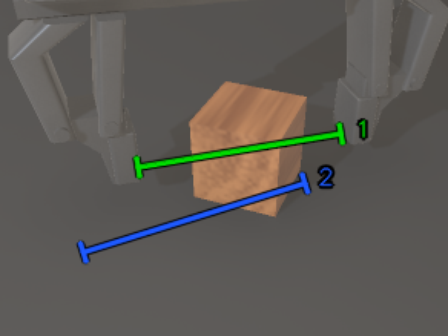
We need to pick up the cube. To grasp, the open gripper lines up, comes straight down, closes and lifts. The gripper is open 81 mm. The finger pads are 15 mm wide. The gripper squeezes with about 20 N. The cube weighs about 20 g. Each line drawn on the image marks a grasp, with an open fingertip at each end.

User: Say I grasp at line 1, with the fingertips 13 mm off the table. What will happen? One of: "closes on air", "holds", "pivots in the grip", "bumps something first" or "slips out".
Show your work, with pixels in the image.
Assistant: Open fingertips: [138, 167] and [340, 133]
Way in: clear.
The fingers overlap it by 19 mm from their tips.
Width at the pads: 44 mm
Once gripped, the pads press on it head-on.
Weight: about 20 g
Center of mass: [249, 147], 4 mm horizontally from the middle of where it's gripped
The pads can hold that.
Answer: holds
